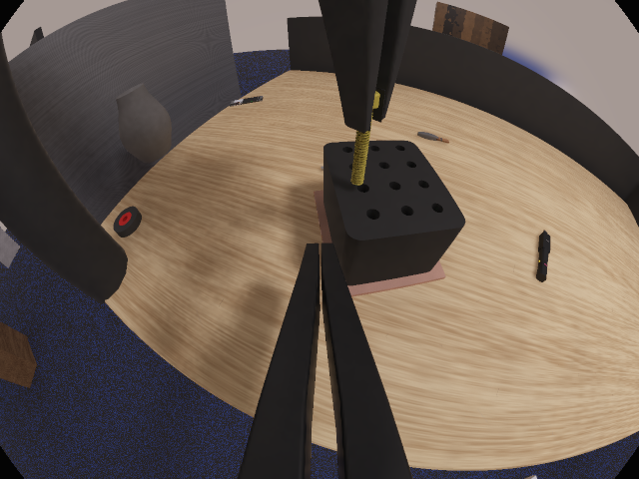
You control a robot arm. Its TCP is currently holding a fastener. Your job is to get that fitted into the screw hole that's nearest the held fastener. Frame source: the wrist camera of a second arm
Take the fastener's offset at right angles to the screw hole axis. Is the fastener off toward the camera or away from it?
toward
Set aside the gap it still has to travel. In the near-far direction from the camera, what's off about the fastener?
It's too near the camera.
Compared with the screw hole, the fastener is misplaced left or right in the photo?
Left
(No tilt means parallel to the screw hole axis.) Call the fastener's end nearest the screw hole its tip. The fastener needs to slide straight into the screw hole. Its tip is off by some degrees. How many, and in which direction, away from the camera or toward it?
6 degrees, toward the camera.
